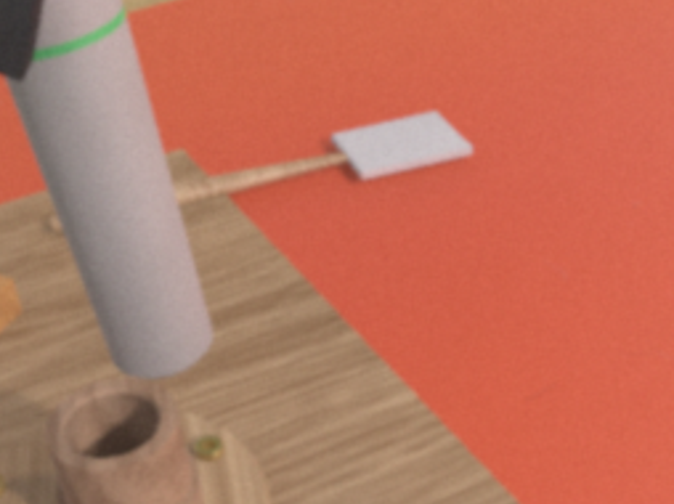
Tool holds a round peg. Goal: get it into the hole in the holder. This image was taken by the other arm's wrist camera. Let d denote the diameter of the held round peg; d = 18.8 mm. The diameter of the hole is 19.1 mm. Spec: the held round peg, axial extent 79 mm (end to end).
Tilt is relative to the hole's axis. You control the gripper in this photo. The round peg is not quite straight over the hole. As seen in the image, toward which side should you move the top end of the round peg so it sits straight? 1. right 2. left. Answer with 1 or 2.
1
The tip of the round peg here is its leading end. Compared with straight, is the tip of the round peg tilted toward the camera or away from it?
The tip is tilted 3° toward the camera.
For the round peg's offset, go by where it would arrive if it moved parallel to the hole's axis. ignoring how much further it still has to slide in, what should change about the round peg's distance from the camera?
make it farther
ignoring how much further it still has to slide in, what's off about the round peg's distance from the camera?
it's too close
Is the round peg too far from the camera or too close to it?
Too close to the camera, by 5.4 mm.
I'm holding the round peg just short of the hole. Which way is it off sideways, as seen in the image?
Right.
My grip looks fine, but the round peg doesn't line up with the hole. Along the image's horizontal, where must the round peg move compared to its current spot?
To the left of it.
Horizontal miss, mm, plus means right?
12.9 mm
